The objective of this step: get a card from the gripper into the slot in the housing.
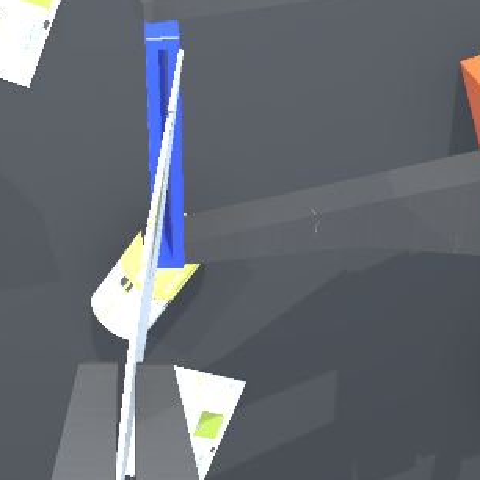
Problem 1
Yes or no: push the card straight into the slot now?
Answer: No. Tilt the card's tail end 7° right, pivoting on its tip. Twist it 7° counterclockwise, as seen from its tail end. Shift the card 0.6 mm left and 0.8 mm away from the camera. Then slide it straight in.
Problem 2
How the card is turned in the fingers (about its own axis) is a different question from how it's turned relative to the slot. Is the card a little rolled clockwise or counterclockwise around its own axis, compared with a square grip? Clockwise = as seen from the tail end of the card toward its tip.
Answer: Clockwise
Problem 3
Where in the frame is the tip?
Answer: (168, 158)
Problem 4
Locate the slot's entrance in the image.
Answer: (166, 161)
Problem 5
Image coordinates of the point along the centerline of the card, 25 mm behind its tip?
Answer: (158, 218)
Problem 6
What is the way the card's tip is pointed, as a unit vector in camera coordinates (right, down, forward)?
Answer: [0.12, -0.41, 0.91]
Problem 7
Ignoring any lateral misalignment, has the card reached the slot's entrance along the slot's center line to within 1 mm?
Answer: Yes
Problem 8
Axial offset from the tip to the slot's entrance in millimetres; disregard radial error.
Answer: 0.4 mm
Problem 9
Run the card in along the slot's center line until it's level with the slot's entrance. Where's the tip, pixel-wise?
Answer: (168, 157)
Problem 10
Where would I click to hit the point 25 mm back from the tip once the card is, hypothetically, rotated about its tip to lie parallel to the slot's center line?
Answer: (173, 219)
